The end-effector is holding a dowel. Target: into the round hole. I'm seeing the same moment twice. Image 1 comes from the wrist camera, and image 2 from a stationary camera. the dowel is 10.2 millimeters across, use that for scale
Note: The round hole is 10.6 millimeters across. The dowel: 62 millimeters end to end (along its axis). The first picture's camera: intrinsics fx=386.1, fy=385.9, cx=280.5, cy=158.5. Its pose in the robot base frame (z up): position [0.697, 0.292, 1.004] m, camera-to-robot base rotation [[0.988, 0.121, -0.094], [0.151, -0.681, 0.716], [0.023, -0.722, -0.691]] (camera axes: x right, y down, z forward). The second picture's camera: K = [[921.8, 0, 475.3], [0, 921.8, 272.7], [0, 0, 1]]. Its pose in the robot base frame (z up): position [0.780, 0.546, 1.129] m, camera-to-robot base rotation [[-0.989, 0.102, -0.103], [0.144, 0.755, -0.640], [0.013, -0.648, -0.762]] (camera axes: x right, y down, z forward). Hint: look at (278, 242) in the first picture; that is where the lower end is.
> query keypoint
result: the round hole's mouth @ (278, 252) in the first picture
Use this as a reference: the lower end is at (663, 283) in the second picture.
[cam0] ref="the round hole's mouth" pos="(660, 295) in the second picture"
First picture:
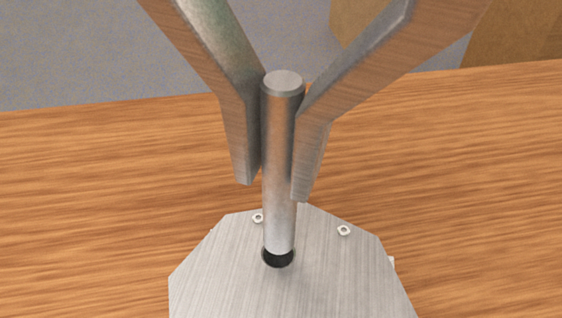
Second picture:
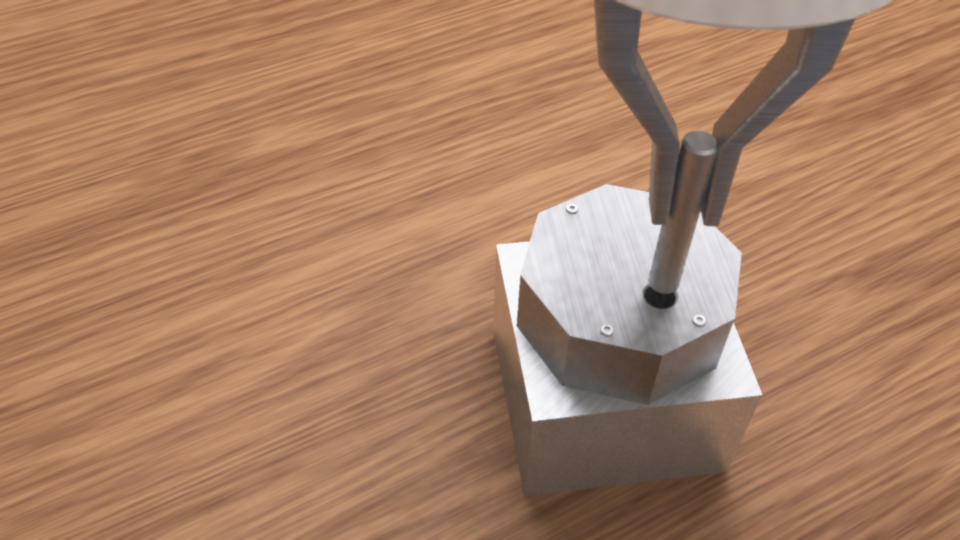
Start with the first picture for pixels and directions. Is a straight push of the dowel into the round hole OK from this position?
Yes. It's lined up and straight, so guide it straight in.
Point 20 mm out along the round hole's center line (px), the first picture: (279, 216)
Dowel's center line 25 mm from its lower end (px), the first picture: (280, 192)
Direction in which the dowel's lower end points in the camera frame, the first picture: [-0.02, 0.72, 0.69]
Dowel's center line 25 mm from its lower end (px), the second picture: (677, 231)
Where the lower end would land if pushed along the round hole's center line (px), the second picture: (660, 295)
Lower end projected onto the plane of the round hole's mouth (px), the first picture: (278, 253)
